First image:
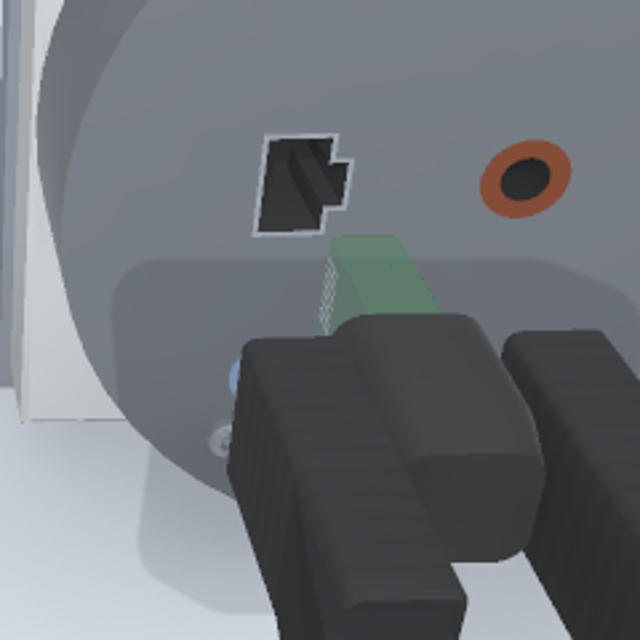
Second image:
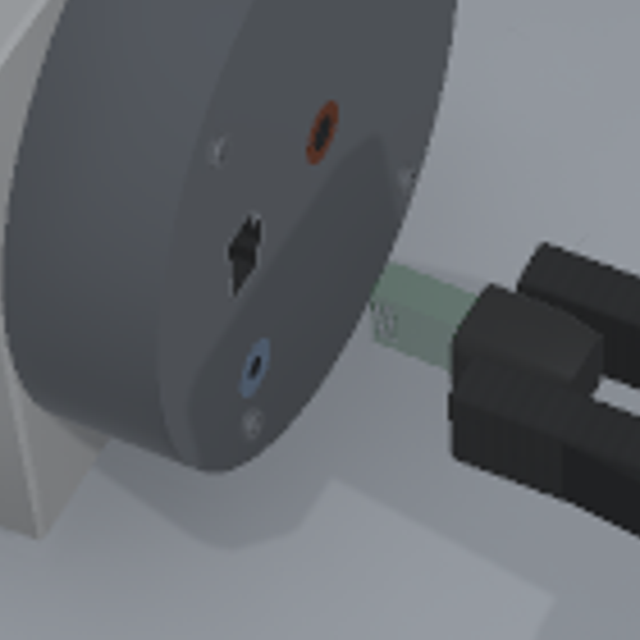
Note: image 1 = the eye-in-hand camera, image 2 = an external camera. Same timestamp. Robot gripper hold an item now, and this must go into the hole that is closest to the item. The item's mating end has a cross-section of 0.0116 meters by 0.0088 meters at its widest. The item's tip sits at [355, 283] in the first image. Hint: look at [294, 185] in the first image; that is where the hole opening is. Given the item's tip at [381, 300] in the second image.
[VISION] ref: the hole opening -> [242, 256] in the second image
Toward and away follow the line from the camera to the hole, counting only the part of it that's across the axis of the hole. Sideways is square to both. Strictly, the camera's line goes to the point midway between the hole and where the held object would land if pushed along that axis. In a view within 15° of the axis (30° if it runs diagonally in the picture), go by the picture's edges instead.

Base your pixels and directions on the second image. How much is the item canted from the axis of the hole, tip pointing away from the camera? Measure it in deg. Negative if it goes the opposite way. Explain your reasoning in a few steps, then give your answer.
If it were straight, the item would be seen about 72° from end-on
It's seen about 71° from end-on
Its rear end leans 72 - 71 = 1° closer to the camera, so its tip points farther from the camera
So: 1

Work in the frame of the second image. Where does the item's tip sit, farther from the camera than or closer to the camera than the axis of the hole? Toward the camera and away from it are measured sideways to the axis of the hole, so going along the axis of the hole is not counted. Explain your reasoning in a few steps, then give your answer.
The second image: tip at [381, 300], hole at [242, 256]
The first image: tip at [355, 283], hole at [294, 185]
Let g be the gap along the axis, d the offset away from the second image's camera, and s the offset downward in the second image
s ≈ -1.0 mm
In the second image it looks 21.7 mm out along the axis: 0.94 g + 0.35 d = 21.7
In the first image it looks 11.6 mm out along the axis: 0.55 g + 0.83 d + 0.08 s = 11.6
Solving: g = 23.7 mm, d = -1.6 mm
So: closer

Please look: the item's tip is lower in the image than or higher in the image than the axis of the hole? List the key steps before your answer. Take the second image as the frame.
Tip at [381, 300], hole at [242, 256]
Gap along the axis ≈ 23.6 mm
Pushed straight in, it lands at [241, 248]
Its miss has a component of 6.4 px up in the image
Scale that way ≈ 6.71 px/mm
Offset = 6.4 / 6.71 = 1.0 mm
So: higher

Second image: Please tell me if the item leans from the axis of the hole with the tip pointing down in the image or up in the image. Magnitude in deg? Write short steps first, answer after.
Tip at [381, 300]
30 mm back along its center line: [560, 373]
If it were straight, that would be at [563, 368]
The difference has a component of 5.6 px down in the image
At about 6.85 px/mm, that's 5.6 / 6.85 = 0.8 mm
Its rear end leans asin(0.8 / 30) = 2° that way, so its tip points up in the image
So: 2° up

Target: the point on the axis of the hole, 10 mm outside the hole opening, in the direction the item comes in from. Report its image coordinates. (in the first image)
[318, 229]

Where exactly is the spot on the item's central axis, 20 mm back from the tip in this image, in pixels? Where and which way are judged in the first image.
[413, 404]

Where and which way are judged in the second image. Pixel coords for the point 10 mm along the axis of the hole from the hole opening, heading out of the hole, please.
[301, 277]

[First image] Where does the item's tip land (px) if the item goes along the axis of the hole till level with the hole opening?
[295, 172]
